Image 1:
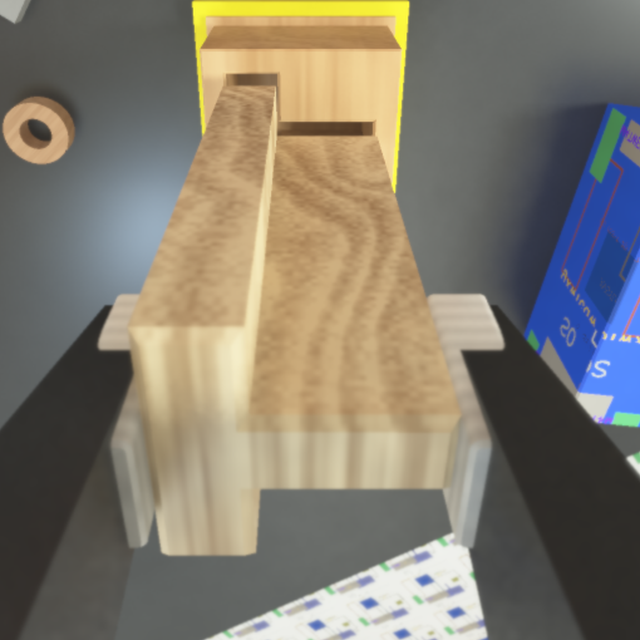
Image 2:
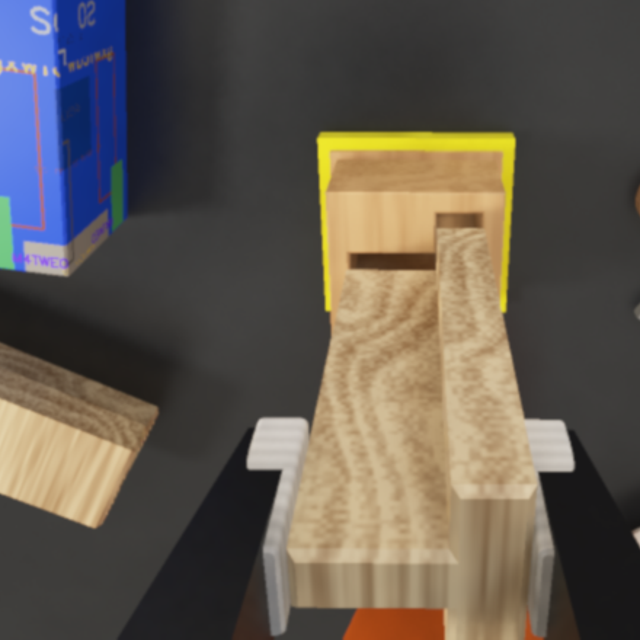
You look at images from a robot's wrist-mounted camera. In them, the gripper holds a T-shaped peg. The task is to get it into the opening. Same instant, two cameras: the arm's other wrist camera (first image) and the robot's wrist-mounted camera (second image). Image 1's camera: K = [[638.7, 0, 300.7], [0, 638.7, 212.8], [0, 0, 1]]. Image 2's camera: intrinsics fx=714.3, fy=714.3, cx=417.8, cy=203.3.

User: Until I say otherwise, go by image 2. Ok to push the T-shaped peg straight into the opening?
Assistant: Yes. It's lined up and straight, so slide it straight in.
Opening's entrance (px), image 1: (300, 144)
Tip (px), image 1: (301, 156)
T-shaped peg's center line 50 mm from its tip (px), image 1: (301, 284)
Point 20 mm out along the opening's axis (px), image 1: (300, 181)
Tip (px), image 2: (414, 287)
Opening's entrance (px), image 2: (415, 274)
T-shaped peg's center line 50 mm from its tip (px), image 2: (411, 424)
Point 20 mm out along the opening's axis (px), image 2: (414, 314)
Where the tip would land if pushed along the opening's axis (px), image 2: (414, 274)
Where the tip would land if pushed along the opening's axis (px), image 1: (301, 144)
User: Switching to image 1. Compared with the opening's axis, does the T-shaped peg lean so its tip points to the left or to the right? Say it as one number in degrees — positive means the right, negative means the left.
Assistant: 0
